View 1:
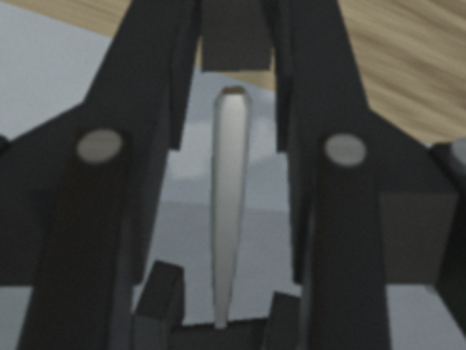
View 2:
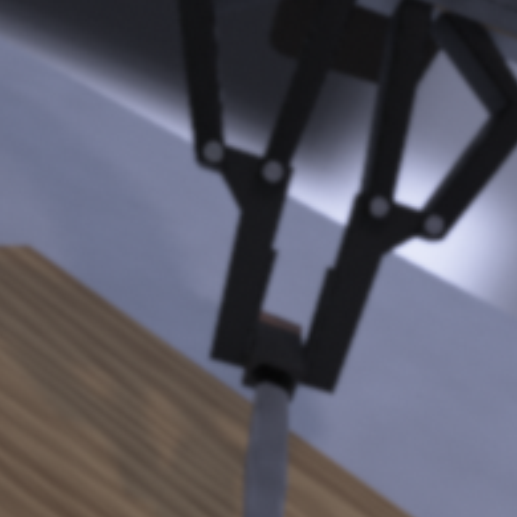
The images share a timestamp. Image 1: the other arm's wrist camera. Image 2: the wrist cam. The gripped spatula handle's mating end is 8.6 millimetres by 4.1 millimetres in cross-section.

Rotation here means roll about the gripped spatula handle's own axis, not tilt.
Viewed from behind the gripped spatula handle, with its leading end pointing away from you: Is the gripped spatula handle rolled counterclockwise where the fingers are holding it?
No
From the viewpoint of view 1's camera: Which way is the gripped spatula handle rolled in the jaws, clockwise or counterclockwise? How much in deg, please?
18.3 degrees counterclockwise
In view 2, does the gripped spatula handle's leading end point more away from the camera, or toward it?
Away
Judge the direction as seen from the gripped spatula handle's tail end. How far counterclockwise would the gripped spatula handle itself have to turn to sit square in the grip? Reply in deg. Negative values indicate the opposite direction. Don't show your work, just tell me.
18.3
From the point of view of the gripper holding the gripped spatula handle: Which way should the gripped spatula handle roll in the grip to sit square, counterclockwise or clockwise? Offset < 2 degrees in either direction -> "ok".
Counterclockwise
